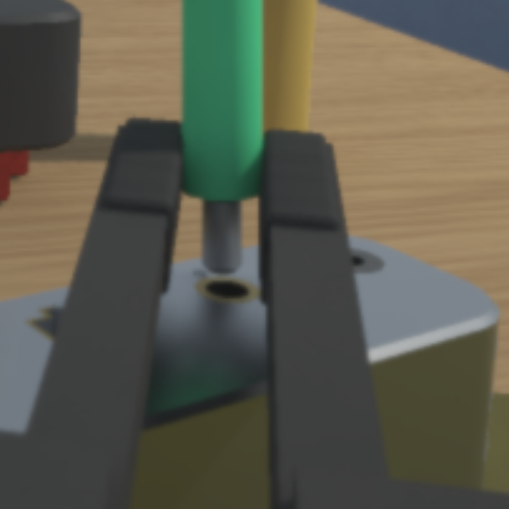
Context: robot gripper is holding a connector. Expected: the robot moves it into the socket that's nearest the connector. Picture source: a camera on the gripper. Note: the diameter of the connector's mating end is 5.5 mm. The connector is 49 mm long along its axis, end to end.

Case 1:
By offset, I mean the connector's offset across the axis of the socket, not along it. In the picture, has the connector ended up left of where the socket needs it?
Yes
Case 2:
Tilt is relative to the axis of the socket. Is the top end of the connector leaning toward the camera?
No
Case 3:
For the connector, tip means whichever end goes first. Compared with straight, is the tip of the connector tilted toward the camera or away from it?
The tip is tilted 6.8° toward the camera.
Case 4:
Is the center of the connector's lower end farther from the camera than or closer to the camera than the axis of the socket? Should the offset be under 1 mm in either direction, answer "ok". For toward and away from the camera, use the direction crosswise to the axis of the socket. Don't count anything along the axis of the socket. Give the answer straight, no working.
farther
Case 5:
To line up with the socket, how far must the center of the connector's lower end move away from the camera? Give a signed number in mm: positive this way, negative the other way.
-2.6
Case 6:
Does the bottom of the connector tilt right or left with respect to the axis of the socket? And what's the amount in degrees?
right, 3.8°
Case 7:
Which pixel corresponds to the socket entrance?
(227, 289)
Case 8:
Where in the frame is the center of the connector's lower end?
(221, 270)
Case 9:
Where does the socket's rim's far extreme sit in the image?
(227, 281)
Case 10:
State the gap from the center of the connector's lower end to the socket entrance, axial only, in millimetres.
1.6 mm
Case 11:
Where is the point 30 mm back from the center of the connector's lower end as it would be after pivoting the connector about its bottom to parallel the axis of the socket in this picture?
(235, 62)
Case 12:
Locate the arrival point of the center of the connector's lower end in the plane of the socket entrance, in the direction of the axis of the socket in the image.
(221, 281)
